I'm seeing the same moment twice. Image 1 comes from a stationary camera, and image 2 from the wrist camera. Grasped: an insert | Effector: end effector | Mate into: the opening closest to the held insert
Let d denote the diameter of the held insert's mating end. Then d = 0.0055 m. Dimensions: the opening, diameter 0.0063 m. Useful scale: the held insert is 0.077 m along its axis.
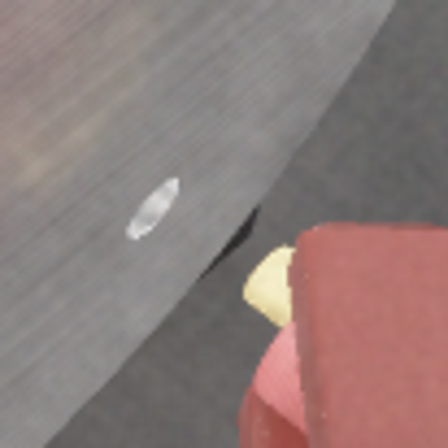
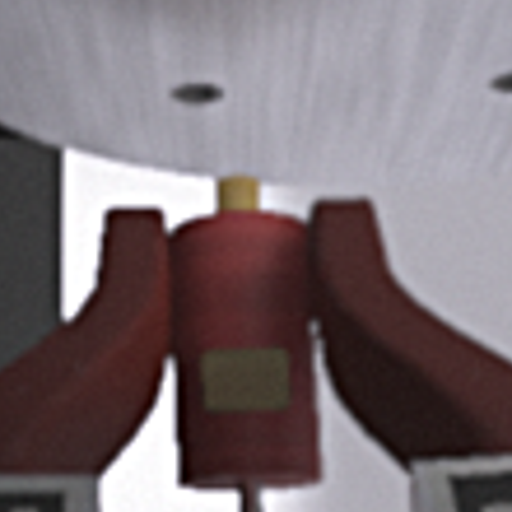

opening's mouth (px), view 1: (154, 208)
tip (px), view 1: (265, 271)
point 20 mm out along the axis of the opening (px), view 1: (341, 359)
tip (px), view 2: (236, 182)
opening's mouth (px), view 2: (197, 94)
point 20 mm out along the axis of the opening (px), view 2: (201, 254)
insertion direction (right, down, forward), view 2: [-0.04, -0.90, 0.44]
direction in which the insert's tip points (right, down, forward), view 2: [-0.04, -0.90, 0.44]
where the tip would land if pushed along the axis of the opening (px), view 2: (232, 91)
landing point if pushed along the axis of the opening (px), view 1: (156, 184)
